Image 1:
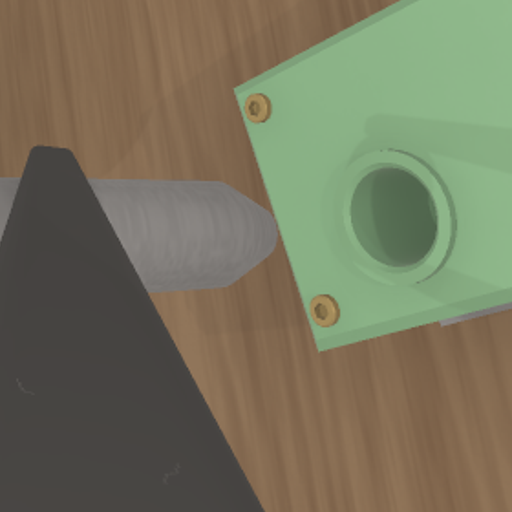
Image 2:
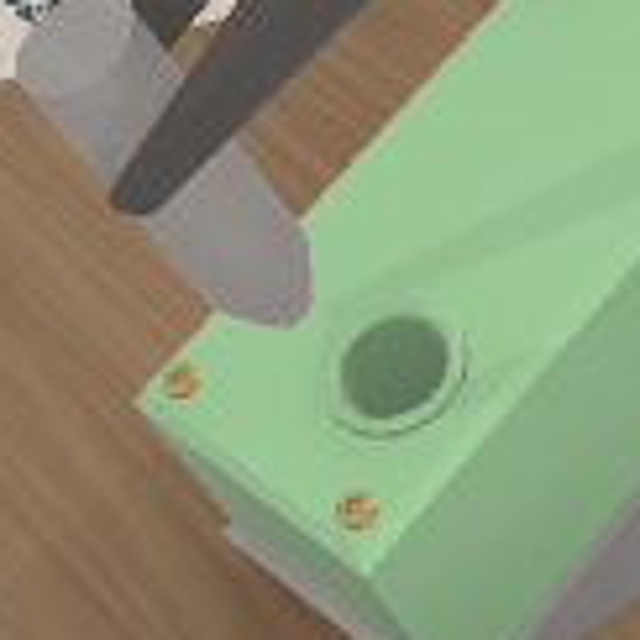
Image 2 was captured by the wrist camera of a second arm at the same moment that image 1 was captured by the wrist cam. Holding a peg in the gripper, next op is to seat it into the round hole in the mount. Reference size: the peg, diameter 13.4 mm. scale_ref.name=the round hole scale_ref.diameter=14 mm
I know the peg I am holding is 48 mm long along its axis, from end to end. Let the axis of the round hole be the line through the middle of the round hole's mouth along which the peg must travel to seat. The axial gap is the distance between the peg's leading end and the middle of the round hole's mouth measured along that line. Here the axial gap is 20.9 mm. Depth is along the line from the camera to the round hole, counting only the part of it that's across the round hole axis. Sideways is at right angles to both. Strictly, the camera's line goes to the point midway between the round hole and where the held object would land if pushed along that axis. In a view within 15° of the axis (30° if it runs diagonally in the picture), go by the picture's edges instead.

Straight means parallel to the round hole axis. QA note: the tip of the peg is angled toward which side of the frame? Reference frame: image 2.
Right
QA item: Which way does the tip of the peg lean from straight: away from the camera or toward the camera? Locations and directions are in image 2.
The tip leans 5.2° toward the camera.
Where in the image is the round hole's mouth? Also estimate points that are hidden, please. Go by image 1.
(389, 217)
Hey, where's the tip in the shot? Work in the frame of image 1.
(258, 232)
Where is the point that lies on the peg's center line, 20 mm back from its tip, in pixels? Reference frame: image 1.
(142, 235)
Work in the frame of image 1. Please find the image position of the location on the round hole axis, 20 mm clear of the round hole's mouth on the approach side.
(301, 233)
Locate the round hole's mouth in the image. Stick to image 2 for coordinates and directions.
(391, 363)
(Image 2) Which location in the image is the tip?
(286, 304)
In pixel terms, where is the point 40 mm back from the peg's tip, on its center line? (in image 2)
(111, 89)
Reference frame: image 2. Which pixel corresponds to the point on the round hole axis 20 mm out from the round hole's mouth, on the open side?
(335, 276)
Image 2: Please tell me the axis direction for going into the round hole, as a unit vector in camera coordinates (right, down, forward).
[0.31, 0.54, 0.78]
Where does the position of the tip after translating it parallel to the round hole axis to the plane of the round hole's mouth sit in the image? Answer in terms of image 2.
(347, 393)
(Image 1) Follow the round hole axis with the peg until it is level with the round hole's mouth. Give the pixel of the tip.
(351, 216)
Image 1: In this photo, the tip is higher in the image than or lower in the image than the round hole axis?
Higher
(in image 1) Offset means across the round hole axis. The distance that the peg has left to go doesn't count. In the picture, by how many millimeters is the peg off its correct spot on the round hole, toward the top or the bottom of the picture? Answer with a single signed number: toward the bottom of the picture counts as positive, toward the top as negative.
-1.1 mm
